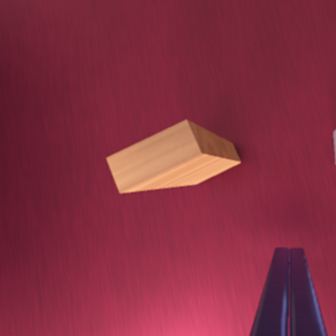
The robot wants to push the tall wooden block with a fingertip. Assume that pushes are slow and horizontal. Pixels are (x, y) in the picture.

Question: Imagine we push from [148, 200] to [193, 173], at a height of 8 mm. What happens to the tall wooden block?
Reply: It slides along with almost no turn.
